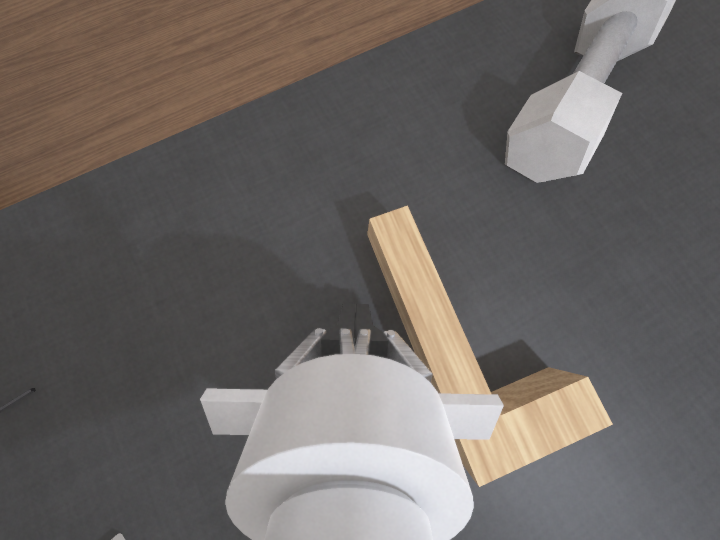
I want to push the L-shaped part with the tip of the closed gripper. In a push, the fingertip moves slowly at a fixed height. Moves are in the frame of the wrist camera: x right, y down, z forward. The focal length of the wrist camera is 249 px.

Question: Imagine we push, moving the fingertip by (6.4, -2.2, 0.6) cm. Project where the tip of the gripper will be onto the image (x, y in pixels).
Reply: (443, 284)

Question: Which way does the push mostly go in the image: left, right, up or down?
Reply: right

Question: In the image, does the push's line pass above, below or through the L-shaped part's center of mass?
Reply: Above it

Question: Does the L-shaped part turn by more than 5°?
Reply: Yes

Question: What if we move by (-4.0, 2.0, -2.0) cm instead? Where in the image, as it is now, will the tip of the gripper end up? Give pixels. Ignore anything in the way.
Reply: (290, 353)

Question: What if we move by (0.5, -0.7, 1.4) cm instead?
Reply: (362, 302)
